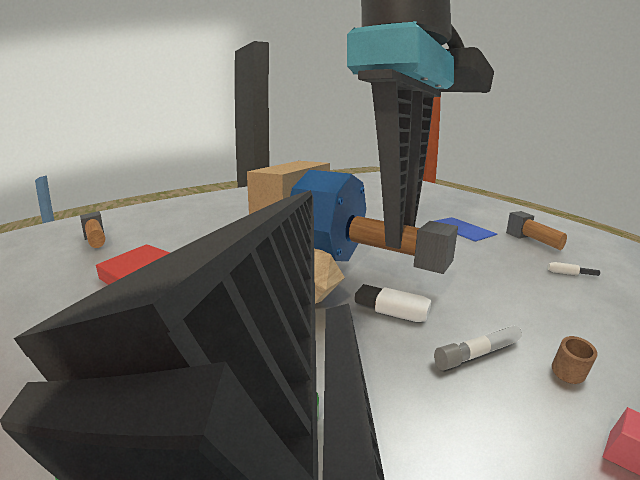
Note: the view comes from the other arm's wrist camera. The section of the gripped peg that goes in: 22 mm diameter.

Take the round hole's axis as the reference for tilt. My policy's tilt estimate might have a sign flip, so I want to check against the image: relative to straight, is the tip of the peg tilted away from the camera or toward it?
The tip is tilted away from the camera.
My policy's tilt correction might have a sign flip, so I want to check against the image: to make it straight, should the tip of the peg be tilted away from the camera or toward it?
The tip should be tilted toward the camera.
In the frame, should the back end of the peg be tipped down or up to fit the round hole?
up
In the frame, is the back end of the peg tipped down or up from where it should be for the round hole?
down
